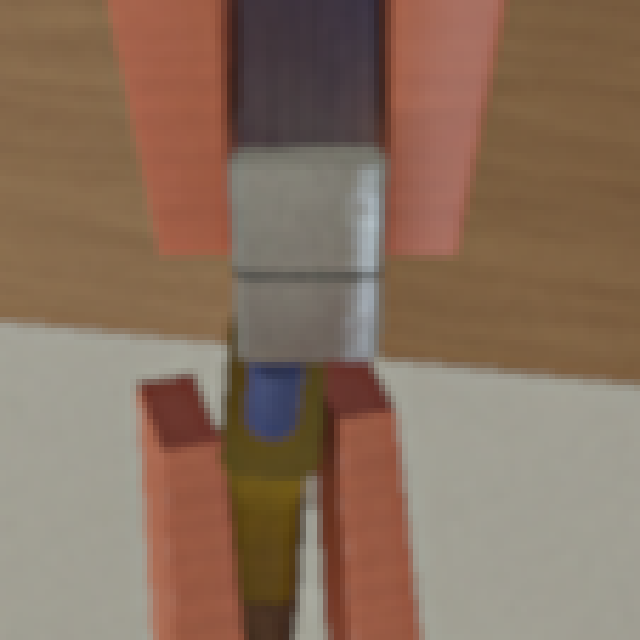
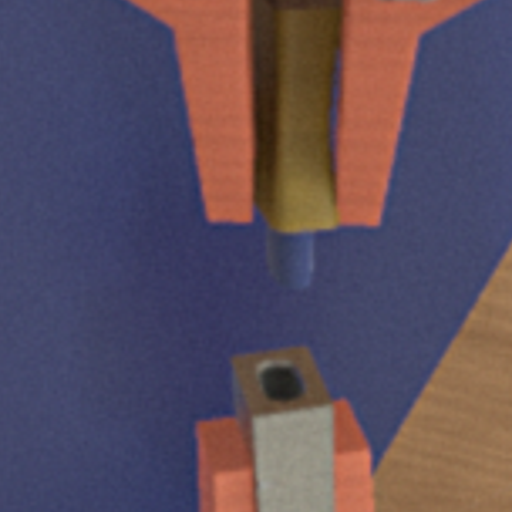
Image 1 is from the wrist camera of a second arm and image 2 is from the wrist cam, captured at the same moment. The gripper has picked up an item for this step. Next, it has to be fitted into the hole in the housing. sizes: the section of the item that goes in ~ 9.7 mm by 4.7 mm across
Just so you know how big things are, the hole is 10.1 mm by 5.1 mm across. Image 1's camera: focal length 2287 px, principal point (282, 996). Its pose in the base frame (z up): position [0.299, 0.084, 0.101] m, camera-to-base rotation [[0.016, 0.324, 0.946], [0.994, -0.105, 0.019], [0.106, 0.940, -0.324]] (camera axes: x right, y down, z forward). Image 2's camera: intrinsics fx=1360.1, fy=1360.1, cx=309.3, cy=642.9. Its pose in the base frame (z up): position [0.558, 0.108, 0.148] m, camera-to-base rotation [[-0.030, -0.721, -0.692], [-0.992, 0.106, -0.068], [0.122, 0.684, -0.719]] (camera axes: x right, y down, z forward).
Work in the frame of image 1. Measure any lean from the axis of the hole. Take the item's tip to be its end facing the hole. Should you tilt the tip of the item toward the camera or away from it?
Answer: away
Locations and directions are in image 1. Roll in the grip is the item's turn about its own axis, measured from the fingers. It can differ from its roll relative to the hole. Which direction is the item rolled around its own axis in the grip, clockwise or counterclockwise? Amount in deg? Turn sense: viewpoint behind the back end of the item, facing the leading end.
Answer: counterclockwise, 17°
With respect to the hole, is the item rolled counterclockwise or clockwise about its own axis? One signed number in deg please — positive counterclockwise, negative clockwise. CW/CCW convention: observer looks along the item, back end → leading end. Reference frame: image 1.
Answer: 4
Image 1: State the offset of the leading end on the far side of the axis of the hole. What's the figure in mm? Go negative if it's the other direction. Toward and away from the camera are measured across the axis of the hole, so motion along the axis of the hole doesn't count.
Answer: 3.6
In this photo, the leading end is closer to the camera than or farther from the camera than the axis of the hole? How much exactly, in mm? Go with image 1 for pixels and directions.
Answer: farther, 3.6 mm
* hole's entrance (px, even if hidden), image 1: (308, 272)
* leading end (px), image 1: (279, 332)
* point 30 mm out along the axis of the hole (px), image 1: (310, 468)
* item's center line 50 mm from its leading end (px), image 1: (254, 582)
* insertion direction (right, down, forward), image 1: [-0.01, -0.30, -0.95]
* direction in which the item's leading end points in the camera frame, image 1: [0.06, -0.26, -0.96]
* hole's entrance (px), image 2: (280, 380)
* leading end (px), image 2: (289, 275)
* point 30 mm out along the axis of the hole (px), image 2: (269, 170)
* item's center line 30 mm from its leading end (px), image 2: (293, 39)
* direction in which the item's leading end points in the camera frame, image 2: [-0.03, 0.78, 0.63]
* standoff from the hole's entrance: 13.7 mm
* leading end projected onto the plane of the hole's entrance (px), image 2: (293, 364)
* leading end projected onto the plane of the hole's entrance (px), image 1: (277, 234)
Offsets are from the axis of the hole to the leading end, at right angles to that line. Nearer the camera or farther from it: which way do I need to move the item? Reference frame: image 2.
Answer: Nearer the camera.
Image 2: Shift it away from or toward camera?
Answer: Toward
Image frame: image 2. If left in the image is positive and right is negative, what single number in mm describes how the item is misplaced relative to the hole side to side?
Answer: -1.8 mm
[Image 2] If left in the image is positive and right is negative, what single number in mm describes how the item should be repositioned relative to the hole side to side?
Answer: +1.8 mm
